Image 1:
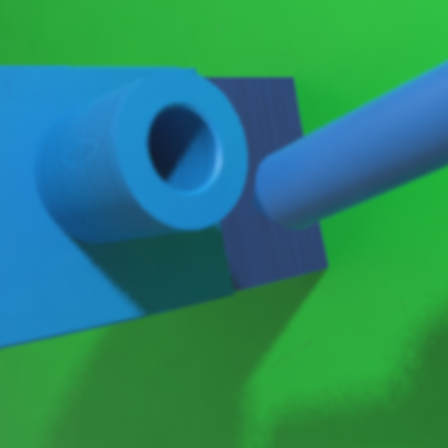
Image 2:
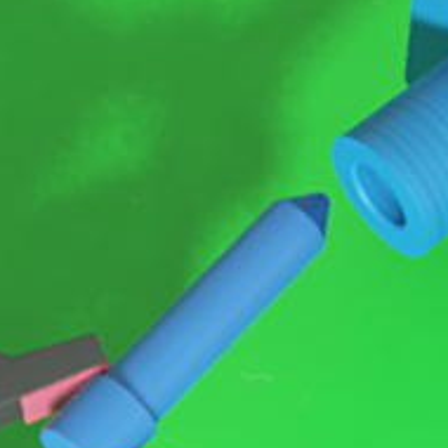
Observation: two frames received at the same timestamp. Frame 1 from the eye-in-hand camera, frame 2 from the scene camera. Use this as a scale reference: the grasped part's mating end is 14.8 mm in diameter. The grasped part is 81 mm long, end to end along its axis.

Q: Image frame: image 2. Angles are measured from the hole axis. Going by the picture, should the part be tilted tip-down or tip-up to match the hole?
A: tip-down

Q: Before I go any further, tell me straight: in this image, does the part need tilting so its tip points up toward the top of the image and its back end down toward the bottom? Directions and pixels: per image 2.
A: No

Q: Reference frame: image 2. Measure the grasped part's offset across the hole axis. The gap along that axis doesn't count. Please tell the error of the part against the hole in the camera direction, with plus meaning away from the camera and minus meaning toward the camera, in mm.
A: +16.3 mm

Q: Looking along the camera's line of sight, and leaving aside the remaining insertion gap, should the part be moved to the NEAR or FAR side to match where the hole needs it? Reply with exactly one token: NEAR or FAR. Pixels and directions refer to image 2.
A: NEAR

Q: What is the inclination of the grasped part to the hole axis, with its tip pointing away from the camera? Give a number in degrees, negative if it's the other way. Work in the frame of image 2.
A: 3

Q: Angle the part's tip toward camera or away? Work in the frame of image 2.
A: toward
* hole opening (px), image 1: (185, 148)
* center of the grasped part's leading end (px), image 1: (260, 204)
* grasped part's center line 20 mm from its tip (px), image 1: (326, 172)
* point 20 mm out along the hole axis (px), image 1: (249, 129)
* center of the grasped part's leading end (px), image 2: (324, 197)
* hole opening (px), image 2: (378, 196)
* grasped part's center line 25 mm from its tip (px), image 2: (248, 276)
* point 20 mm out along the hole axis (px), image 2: (306, 250)
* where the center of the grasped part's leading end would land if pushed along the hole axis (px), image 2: (338, 187)
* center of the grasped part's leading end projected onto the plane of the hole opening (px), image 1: (247, 206)

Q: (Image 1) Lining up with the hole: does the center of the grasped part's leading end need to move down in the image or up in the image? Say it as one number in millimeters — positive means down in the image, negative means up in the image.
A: -13.4
